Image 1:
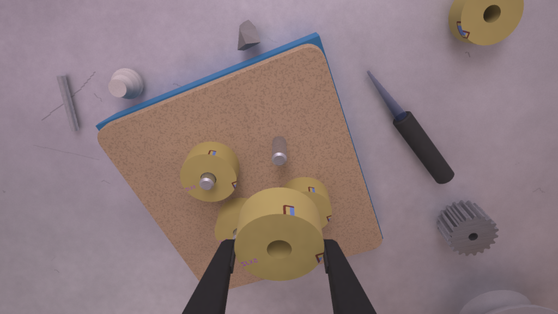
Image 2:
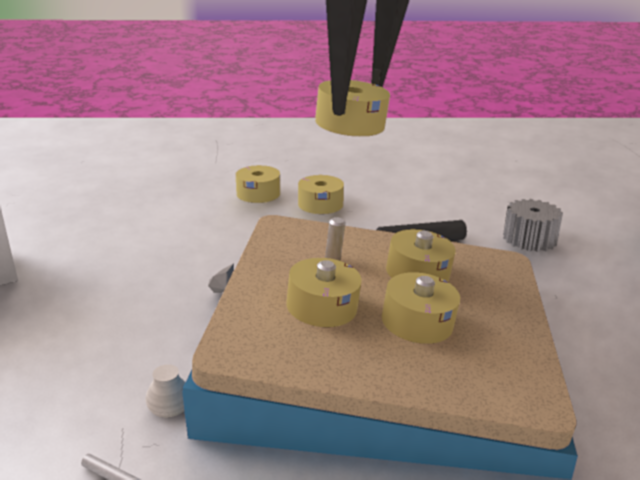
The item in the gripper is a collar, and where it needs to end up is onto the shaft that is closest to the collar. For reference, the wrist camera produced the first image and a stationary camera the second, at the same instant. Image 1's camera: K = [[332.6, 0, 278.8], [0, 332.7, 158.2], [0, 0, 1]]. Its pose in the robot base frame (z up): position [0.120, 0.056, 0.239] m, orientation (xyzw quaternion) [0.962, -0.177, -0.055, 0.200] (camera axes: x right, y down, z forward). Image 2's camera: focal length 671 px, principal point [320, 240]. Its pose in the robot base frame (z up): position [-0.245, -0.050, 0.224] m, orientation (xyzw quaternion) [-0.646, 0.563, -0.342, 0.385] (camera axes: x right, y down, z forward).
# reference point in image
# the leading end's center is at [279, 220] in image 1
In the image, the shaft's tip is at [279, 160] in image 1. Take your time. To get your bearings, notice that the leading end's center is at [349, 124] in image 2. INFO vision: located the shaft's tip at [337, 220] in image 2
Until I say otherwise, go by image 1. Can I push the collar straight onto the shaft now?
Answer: Yes. It's lined up and straight, so guide it straight on.
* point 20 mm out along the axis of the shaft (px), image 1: [279, 178]
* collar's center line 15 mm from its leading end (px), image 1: [279, 244]
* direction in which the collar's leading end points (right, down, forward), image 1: [0.00, -0.48, 0.88]
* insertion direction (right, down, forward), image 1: [0.00, -0.48, 0.87]
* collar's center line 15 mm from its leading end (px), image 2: [353, 95]
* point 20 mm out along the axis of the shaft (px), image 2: [342, 187]
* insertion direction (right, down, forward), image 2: [-0.10, 0.87, 0.48]
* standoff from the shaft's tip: 55.2 mm
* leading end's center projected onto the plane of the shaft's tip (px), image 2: [337, 220]
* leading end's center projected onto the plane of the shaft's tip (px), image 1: [279, 160]
